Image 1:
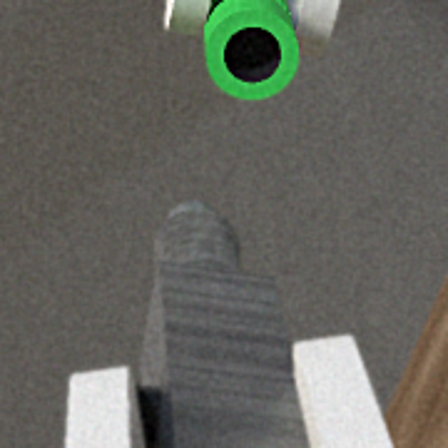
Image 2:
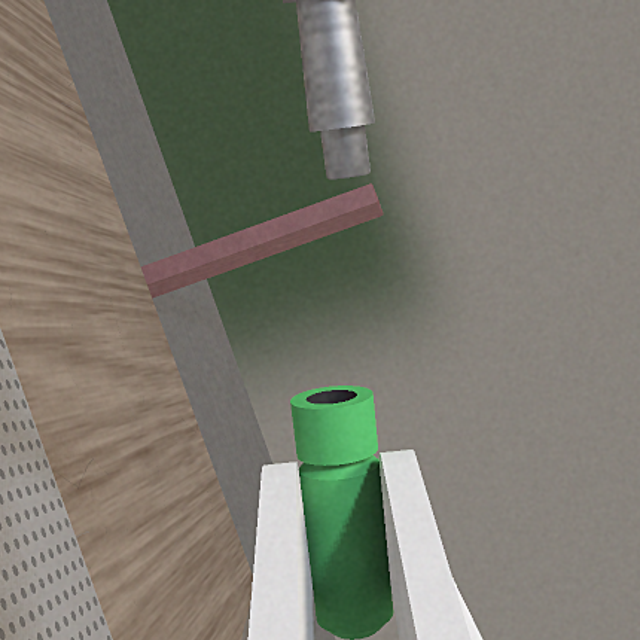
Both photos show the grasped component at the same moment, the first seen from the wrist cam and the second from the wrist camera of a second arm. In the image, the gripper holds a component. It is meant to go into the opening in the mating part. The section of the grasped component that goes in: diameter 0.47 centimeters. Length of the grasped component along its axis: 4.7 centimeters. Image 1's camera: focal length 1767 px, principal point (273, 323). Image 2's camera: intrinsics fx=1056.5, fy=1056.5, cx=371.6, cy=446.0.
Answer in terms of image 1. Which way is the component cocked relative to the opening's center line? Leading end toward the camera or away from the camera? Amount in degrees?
toward, 1°
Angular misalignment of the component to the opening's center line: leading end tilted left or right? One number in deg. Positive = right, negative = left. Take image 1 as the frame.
-2
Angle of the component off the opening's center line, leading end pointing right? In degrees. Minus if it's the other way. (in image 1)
-2
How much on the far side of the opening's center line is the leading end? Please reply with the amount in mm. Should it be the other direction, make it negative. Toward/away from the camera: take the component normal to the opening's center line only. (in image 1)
8
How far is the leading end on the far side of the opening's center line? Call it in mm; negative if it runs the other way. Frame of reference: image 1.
8
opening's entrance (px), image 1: (252, 55)
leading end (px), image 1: (193, 225)
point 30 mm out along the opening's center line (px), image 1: (271, 166)
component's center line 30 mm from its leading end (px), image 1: (217, 394)
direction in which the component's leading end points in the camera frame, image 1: [-0.09, -0.43, 0.90]
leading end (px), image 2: (348, 176)
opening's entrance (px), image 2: (331, 396)
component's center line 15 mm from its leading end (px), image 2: (328, 24)
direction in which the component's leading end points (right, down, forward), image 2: [0.13, 0.94, 0.31]
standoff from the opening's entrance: 21 mm
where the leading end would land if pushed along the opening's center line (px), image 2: (367, 371)
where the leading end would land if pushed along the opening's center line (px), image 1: (189, 141)
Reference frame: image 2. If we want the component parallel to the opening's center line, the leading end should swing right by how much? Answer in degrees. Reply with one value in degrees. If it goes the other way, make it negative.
-2
